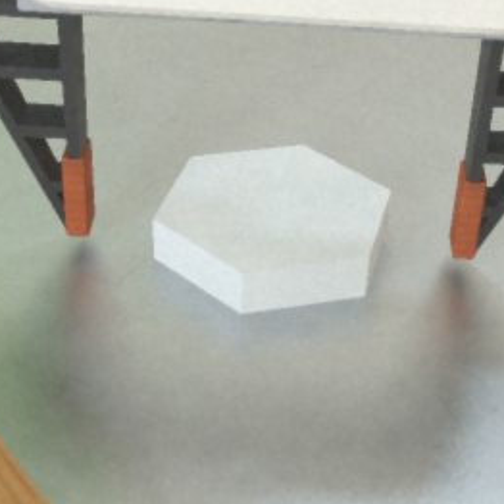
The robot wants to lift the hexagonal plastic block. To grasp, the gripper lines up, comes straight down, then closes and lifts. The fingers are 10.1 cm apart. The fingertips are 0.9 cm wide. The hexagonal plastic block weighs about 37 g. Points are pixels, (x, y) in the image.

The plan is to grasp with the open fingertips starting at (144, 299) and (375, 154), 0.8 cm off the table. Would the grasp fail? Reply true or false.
false
